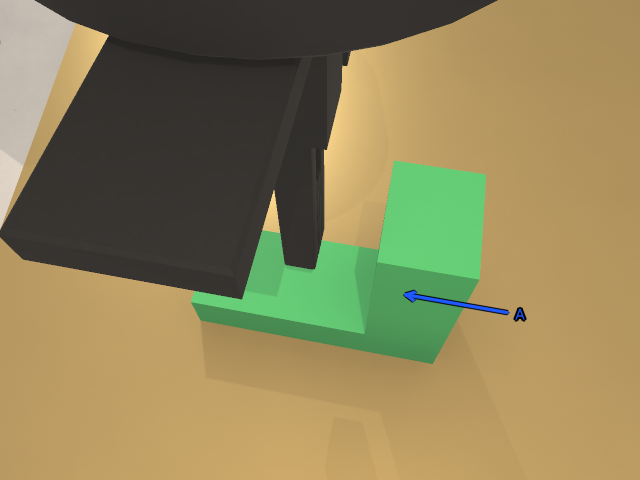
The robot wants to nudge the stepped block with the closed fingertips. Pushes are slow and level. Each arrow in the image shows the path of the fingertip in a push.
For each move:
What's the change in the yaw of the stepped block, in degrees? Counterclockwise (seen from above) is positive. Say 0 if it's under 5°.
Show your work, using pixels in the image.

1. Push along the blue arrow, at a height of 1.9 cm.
Center of mass: (364, 278)
Path: (507, 312) to (406, 294)
The line of the push goes through the center of mass.
That leaves almost no lever to turn it.
Answer: 0
